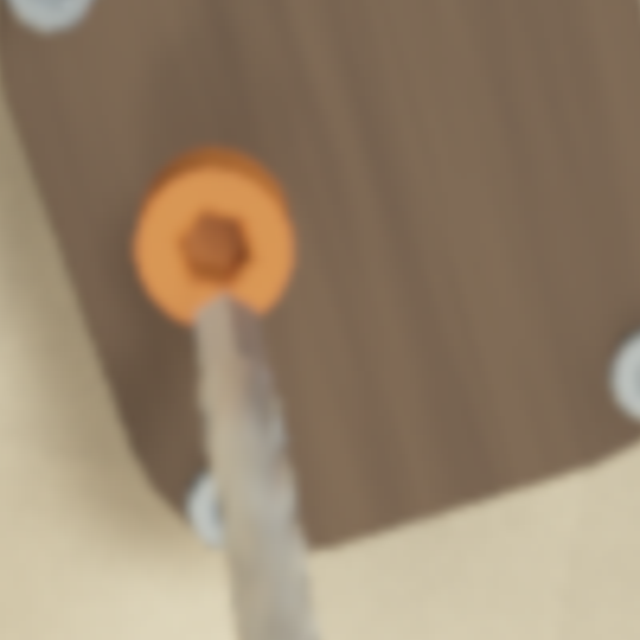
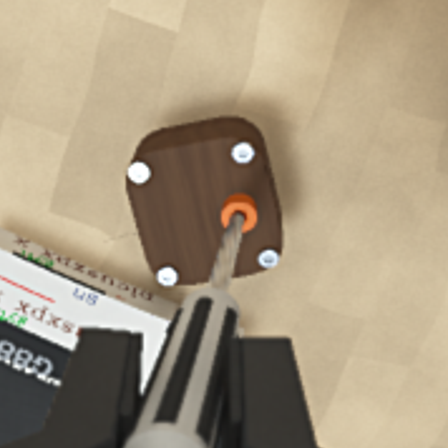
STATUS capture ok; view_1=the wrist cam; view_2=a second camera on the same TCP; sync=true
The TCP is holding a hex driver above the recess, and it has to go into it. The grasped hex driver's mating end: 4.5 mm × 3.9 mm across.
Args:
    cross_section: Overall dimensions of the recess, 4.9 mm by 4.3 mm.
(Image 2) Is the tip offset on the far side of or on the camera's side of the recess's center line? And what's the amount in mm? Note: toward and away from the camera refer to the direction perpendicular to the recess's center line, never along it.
2.7 mm to the camera's side
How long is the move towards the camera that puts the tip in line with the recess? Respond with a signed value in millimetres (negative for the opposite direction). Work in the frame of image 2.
-2.7
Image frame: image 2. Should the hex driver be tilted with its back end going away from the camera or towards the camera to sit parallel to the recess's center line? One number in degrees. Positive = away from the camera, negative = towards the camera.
8
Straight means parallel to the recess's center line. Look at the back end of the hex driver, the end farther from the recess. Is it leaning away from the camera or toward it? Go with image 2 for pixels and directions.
Toward it
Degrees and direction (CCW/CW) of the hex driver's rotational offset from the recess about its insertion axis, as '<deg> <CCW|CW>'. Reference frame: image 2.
16 CW
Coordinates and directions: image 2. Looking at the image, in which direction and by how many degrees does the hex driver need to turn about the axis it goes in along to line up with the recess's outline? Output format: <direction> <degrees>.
counterclockwise 16
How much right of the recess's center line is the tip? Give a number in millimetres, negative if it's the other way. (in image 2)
-0.6
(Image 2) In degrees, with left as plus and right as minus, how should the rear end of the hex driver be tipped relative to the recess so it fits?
-3°
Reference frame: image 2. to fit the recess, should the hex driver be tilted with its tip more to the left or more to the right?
left
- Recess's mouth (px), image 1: [214, 250]
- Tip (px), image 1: [226, 324]
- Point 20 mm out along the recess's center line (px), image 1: [213, 334]
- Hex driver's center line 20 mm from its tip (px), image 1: [249, 464]
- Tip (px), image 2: [236, 220]
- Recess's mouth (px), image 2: [239, 217]
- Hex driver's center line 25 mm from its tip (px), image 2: [229, 246]
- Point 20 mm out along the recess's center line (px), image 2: [237, 247]
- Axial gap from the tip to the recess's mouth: 7.8 mm
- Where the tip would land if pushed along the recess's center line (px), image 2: [237, 209]
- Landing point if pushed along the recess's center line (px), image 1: [227, 292]
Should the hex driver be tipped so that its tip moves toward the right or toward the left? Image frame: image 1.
Its tip should move toward the right.
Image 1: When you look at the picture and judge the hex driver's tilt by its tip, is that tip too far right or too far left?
The tip is too far left.
